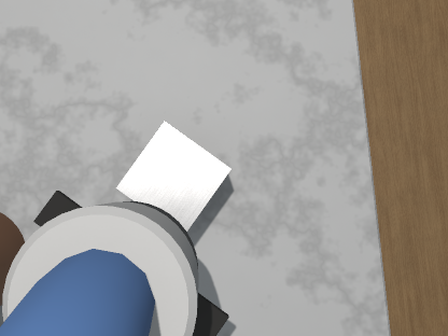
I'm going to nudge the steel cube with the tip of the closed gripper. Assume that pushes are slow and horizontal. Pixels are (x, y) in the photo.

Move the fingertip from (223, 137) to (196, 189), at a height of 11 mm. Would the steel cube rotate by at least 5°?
Yes
